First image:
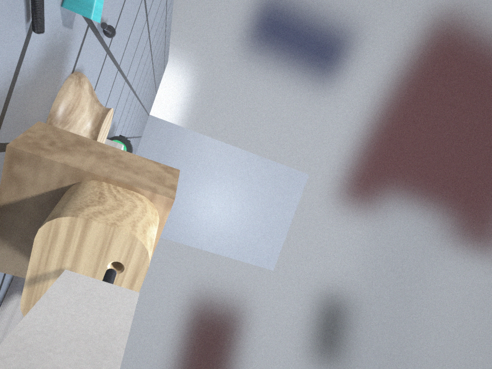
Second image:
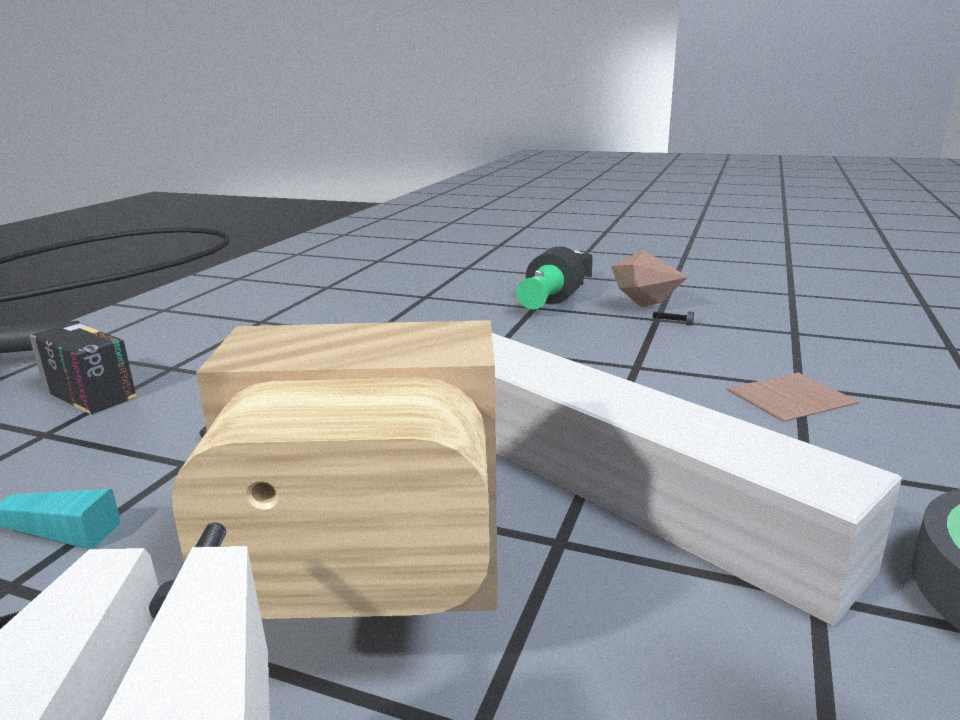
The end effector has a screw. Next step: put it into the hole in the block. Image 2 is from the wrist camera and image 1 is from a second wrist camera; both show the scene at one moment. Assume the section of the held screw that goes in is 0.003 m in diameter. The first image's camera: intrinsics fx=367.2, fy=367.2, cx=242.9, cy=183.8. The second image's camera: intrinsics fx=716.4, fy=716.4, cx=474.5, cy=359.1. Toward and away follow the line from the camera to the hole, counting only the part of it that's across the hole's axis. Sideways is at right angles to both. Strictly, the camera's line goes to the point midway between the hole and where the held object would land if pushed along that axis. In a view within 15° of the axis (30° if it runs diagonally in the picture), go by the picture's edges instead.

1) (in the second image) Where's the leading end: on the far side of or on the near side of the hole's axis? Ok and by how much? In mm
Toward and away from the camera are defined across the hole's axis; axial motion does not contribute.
far side, 3 mm
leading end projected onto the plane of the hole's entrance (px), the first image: [117, 255]
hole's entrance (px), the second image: [262, 495]
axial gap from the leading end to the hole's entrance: 7 mm
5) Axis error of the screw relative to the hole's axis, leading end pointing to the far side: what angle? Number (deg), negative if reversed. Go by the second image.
0.0
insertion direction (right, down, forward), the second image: [-0.01, -0.38, 0.92]
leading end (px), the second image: [216, 530]
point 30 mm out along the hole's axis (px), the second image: [191, 646]
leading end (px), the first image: [111, 272]
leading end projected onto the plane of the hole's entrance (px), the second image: [232, 500]
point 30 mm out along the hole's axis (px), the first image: [85, 356]
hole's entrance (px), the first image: [116, 267]
